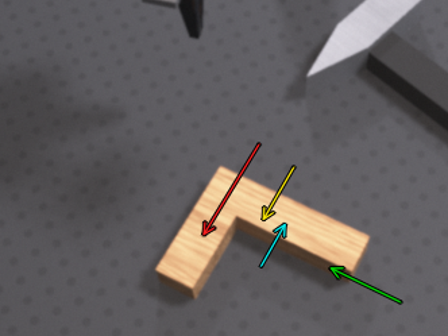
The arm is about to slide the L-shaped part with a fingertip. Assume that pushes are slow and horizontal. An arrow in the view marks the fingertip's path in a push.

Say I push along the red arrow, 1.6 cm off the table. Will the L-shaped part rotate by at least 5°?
Yes.
